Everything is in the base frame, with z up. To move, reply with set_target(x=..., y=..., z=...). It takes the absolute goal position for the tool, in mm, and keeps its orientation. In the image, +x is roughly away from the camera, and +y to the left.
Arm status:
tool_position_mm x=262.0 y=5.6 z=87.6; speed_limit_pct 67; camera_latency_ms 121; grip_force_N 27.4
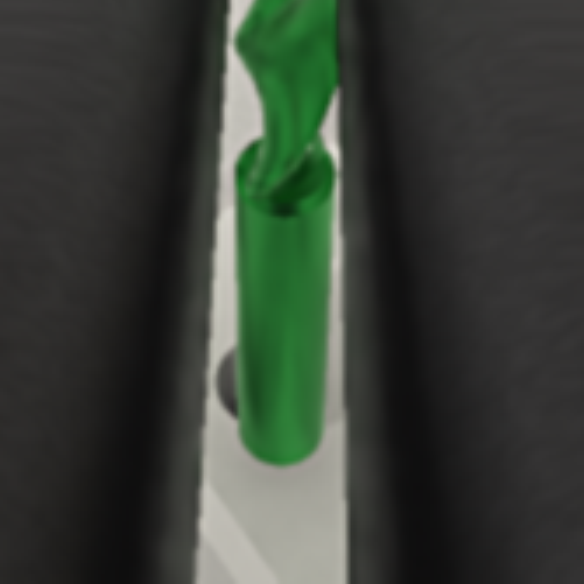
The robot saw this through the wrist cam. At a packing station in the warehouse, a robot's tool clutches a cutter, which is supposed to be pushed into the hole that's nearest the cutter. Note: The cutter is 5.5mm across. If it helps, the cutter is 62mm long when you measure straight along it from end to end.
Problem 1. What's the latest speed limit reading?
67%
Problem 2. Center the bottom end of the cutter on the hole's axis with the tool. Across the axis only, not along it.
set_target(x=266.5, y=6.3, z=87.6)
